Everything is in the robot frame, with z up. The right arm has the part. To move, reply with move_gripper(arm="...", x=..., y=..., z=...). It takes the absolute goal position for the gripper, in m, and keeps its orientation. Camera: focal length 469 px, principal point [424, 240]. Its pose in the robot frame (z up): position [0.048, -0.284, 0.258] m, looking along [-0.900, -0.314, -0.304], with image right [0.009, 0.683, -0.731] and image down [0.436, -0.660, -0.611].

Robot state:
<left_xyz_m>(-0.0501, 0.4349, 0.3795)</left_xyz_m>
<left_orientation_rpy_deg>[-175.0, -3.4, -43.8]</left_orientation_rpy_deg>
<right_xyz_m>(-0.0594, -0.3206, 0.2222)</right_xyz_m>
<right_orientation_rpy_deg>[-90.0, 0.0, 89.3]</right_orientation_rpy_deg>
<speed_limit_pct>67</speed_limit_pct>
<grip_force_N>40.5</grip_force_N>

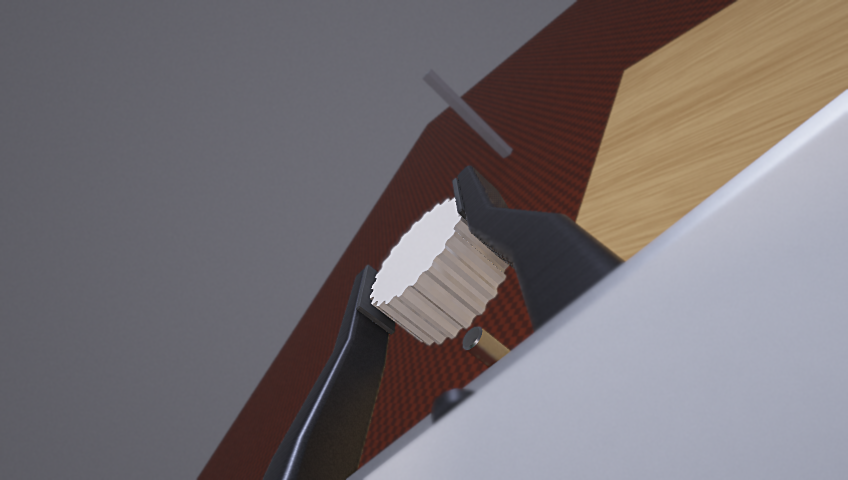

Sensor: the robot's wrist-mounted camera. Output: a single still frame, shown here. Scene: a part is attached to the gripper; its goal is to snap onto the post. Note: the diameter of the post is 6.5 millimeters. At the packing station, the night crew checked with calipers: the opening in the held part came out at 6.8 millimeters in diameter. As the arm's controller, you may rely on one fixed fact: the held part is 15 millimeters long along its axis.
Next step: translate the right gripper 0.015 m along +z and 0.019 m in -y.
move_gripper(arm="right", x=-0.0594, y=-0.3396, z=0.2372)
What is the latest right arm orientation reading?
[-90.0, 0.0, 89.3]
